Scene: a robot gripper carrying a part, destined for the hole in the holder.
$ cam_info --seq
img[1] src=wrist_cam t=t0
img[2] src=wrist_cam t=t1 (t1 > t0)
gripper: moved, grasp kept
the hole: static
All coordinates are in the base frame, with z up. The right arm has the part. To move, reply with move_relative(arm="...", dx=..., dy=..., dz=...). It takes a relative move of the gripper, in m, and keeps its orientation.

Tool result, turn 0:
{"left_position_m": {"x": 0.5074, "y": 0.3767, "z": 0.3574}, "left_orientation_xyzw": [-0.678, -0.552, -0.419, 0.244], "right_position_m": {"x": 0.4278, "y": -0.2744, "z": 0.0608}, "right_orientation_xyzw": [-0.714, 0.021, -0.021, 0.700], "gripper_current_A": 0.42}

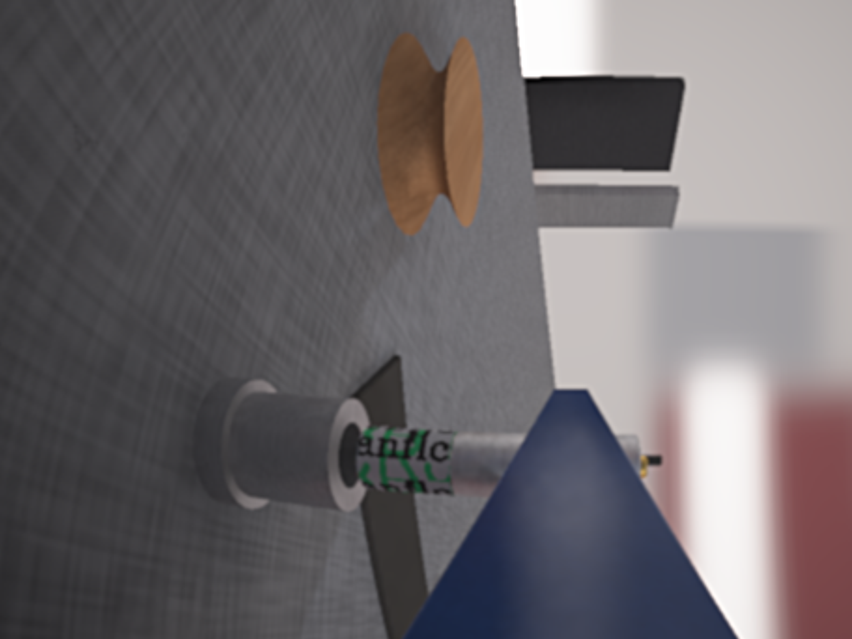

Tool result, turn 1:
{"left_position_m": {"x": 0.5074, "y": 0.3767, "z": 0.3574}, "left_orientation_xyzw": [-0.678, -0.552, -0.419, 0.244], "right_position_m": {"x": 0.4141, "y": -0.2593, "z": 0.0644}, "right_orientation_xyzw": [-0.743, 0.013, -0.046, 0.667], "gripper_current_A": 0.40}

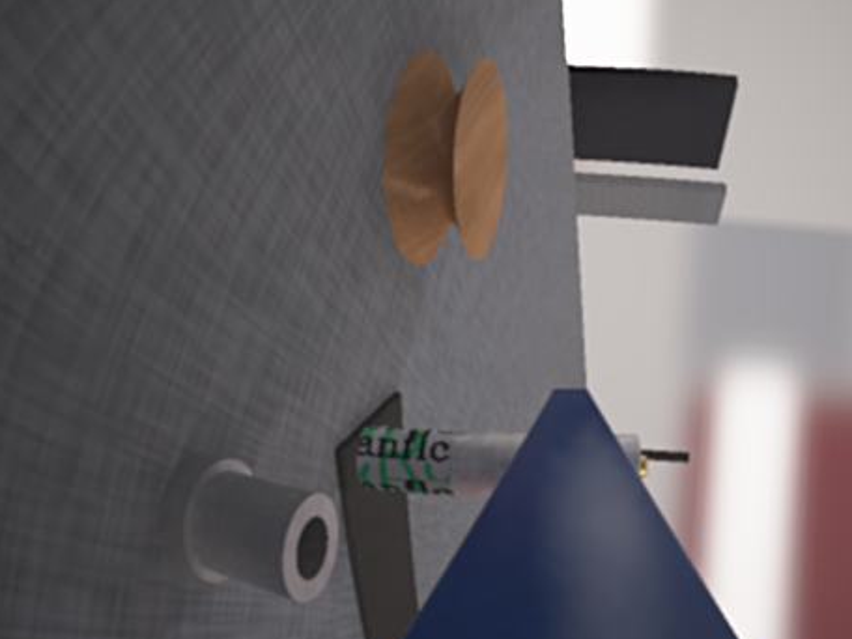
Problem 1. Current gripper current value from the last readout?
0.40 A
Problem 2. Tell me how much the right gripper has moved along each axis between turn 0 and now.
{"x": -0.0137, "y": 0.0151, "z": 0.0036}
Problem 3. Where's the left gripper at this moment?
{"x": 0.5074, "y": 0.3767, "z": 0.3574}
